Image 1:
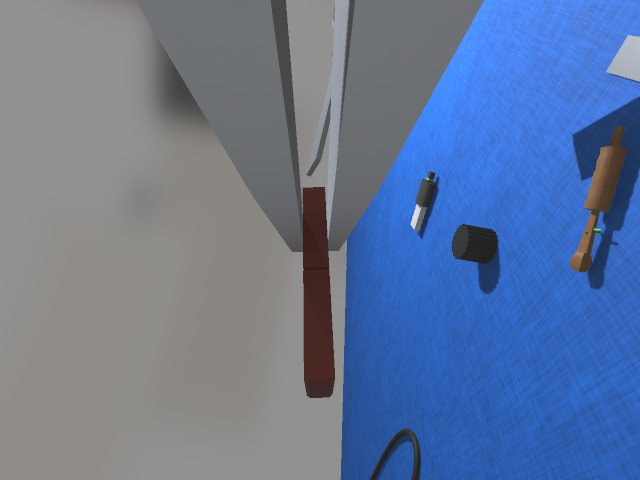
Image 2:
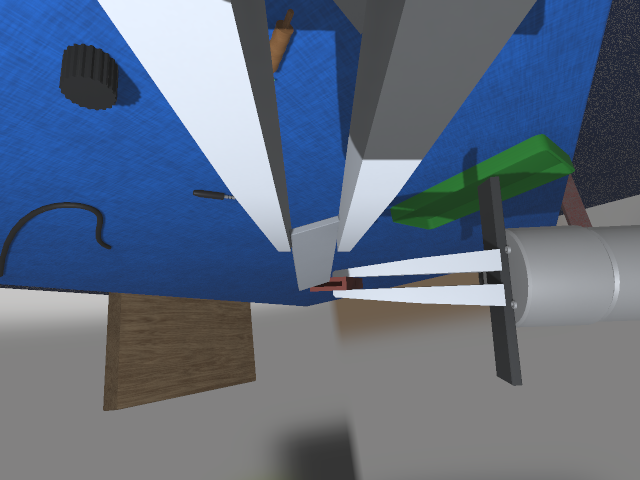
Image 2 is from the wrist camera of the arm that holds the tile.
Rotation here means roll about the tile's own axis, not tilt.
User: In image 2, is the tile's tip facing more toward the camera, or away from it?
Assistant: Away
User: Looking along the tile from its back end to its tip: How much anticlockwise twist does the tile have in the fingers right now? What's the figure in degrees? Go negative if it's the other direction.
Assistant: 18
